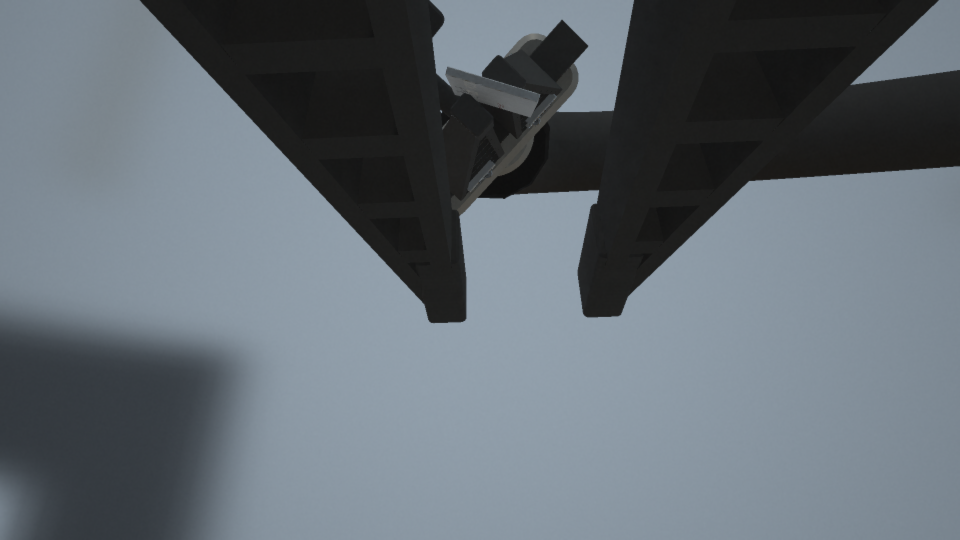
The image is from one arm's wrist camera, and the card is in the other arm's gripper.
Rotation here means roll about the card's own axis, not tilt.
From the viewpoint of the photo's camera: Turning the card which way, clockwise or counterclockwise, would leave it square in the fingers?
Clockwise
